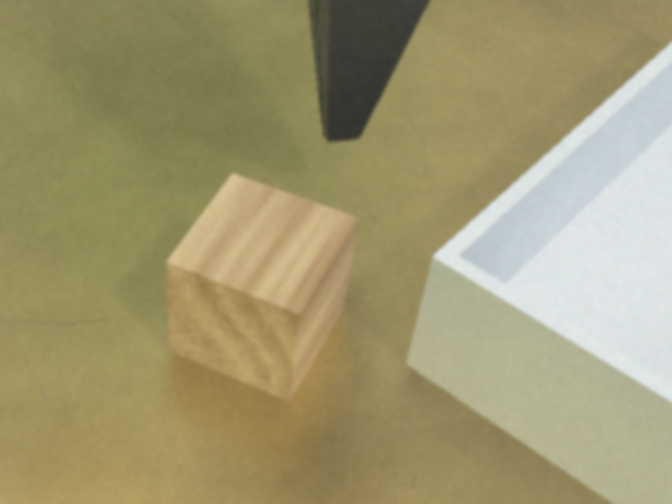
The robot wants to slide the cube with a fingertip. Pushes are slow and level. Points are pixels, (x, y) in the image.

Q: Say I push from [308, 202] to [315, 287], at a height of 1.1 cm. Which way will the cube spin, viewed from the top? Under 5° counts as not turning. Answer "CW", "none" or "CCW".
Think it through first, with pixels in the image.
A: In the image, it goes mostly down.
The center of mass is at [260, 286]. Projected to the push's height, it's at [259, 303].
The push's line passes right of the center of mass.
Pushing down, right of the center of mass, turns it clockwise.
Answer: CW
